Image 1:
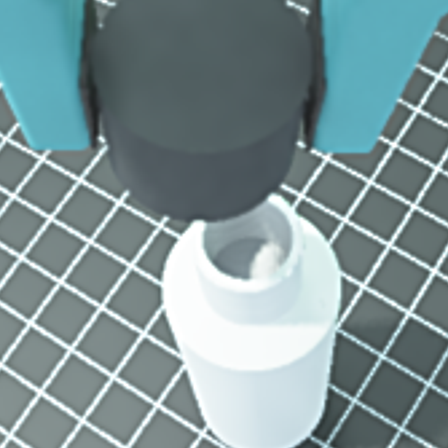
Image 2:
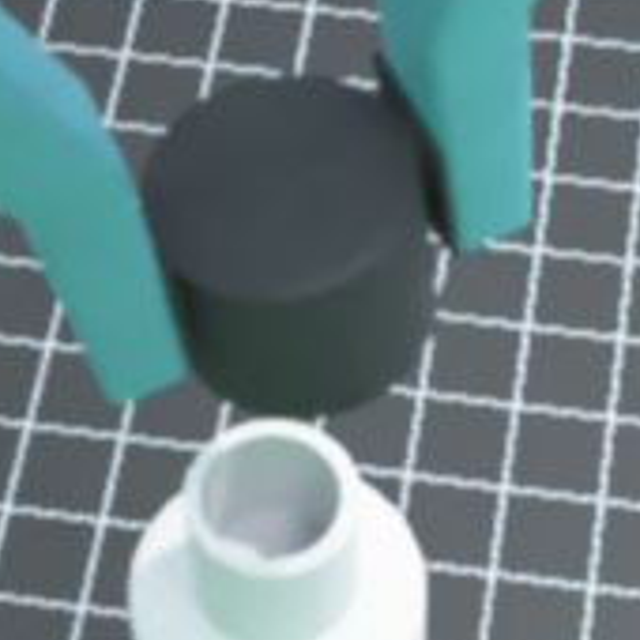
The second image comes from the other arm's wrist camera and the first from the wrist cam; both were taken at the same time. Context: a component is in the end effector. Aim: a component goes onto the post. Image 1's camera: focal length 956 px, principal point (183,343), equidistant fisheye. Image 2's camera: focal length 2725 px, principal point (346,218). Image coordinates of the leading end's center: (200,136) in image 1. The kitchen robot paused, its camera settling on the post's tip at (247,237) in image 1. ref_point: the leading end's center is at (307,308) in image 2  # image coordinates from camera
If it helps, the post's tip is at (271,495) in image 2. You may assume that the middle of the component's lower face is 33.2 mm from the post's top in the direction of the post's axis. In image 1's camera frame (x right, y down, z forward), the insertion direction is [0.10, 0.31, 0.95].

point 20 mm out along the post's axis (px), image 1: (241,181)
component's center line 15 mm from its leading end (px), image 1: (202,79)
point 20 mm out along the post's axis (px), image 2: (265,397)
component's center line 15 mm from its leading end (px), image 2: (286,219)
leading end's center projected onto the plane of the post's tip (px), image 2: (313,480)
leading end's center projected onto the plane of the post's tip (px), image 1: (218,238)

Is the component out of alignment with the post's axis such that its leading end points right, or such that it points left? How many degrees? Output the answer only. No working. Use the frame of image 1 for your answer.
left, 5°

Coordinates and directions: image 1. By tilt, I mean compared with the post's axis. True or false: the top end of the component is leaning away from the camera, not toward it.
False

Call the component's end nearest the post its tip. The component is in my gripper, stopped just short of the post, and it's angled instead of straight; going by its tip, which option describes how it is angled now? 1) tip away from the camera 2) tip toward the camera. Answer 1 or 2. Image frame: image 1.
1

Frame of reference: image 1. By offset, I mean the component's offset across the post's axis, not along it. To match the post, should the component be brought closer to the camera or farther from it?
Closer

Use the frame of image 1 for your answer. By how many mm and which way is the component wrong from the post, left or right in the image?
4.8 mm left

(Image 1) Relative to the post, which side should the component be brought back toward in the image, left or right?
Right

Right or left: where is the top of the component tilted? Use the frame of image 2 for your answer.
left

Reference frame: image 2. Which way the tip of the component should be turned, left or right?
It should be turned to the left.
